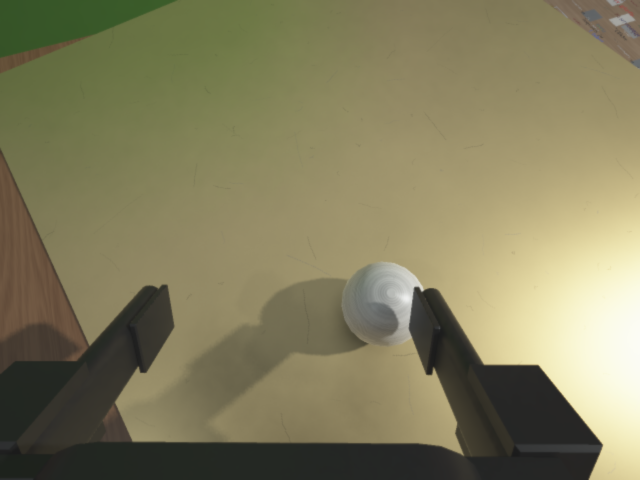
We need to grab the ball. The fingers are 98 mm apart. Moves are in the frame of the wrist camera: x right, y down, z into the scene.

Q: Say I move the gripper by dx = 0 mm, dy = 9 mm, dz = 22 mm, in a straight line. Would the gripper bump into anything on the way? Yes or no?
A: Yes
